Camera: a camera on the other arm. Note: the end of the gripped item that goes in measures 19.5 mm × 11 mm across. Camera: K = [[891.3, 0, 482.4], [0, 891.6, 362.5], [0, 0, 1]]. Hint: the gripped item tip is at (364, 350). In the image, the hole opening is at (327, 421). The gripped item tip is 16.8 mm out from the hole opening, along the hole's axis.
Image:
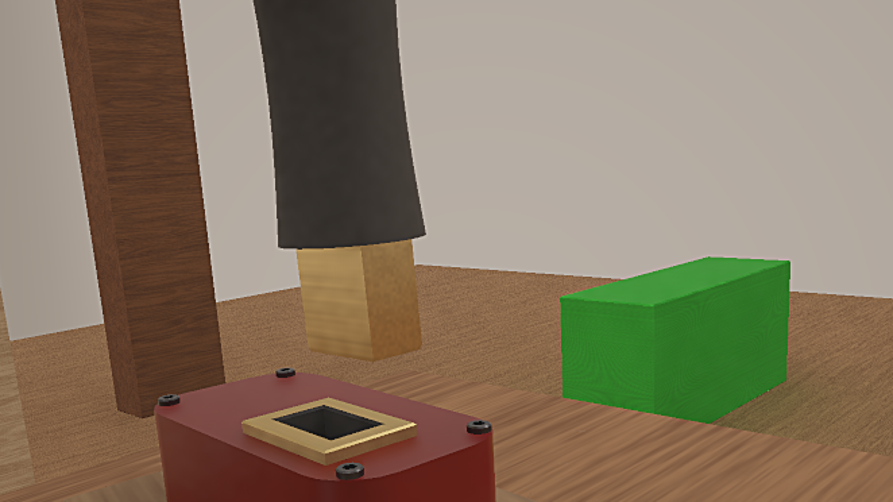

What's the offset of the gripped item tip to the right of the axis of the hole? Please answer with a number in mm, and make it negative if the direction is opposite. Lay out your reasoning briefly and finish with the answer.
Tip at (364, 350), hole at (327, 421)
Gap along the axis ≈ 16.8 mm
Pushed straight in, it lands at (371, 438)
Its miss has a component of 43.0 px right
Scale that way ≈ 5.27 px/mm
Offset = 43.0 / 5.27 = 8.2 mm
So: 8.2
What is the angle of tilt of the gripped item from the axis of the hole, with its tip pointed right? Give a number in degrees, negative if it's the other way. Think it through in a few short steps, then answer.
Tip at (364, 350)
50 mm back along its center line: (331, 61)
If it were straight, that would be at (341, 59)
The difference has a component of 9.1 px left
At about 6.02 px/mm, that's 9.1 / 6.02 = 1.5 mm
Its back end leans asin(1.5 / 50) = 2° that way, so its tip points right
So: 2
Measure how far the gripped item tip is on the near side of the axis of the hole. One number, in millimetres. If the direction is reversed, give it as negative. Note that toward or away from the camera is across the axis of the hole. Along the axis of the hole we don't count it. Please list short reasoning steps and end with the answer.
Tip at (364, 350), hole at (327, 421)
Gap along the axis ≈ 16.8 mm
Pushed straight in, it lands at (371, 438)
Its miss has a component of 21.2 px to the near side
Scale that way ≈ 1.57 px/mm
Offset = 21.2 / 1.57 = 13.5 mm
So: 13.5
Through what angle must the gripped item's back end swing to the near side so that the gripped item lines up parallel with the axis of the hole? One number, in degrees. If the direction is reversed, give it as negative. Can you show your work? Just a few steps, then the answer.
If it were straight, the gripped item would be seen about 77° from end-on
It's seen about 78° from end-on
Its back end leans 78 - 77 = 1° to the far side, so its tip points to the near side
So: 1
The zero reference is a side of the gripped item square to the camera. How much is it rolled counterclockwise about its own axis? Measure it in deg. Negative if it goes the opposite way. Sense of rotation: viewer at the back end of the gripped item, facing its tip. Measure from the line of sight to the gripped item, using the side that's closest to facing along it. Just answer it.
36
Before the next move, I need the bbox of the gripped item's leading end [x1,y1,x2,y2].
[311, 340, 419, 362]
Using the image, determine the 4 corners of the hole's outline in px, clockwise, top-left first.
(275, 419), (323, 405), (381, 424), (331, 439)
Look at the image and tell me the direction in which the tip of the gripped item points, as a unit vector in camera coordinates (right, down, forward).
[0.08, 0.97, 0.23]
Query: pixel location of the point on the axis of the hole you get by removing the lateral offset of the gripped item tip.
(319, 339)
